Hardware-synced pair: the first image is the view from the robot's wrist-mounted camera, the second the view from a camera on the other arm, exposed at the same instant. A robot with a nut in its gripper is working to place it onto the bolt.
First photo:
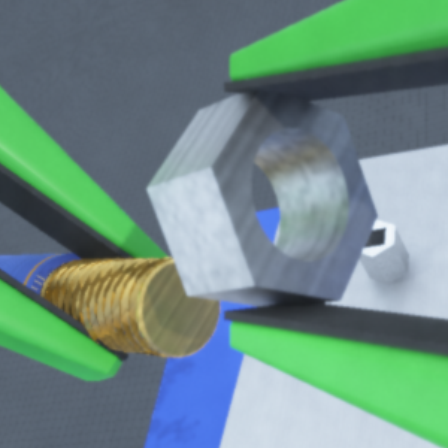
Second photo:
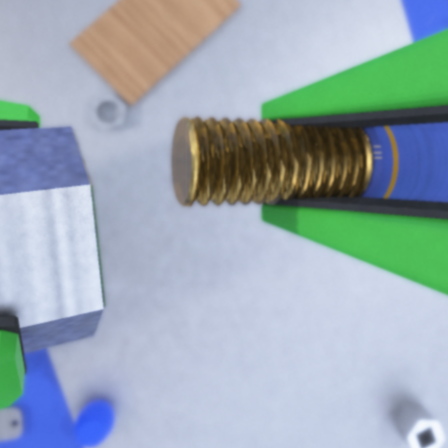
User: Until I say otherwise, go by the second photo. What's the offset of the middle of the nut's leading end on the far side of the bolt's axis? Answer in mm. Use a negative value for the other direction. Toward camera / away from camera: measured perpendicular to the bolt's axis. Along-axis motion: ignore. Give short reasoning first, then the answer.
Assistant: The second photo: leading end at [85, 232], bolt at [180, 161]
The first photo: leading end at [234, 211], bolt at [182, 307]
Let g be the gap along the axis, d the offset away from the second photo's camera, and s the offset downward in the second photo
s ≈ 7.8 mm
In the second photo it looks 9.6 mm out along the axis: 0.97 g + 0.23 d - 0.01 s = 9.6
In the first photo it looks 4.6 mm out along the axis: 0.57 g + 0.72 d + 0.4 s = 4.6
Solving: g = 11.7 mm, d = -7.2 mm
Answer: -7.2
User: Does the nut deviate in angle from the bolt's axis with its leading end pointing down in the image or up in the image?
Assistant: up
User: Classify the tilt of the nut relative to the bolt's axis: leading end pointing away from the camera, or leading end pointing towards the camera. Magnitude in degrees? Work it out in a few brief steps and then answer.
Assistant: If it were straight, the nut would be seen about 86° from end-on
It's seen about 84° from end-on
Its tail end leans 86 - 84 = 2° towards the camera, so its leading end points away from the camera
Answer: 2 degrees away
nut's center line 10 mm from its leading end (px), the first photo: [301, 194]
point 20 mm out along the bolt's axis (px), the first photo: [300, 314]
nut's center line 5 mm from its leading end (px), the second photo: [32, 240]
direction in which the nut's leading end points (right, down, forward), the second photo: [0.87, -0.10, 0.49]
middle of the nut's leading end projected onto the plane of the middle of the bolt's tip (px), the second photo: [196, 225]
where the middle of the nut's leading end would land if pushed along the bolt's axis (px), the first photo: [171, 217]
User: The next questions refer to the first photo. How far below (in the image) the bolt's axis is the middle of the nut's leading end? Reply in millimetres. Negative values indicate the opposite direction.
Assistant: -10.5
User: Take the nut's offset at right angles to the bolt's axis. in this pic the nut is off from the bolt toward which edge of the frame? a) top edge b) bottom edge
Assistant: a
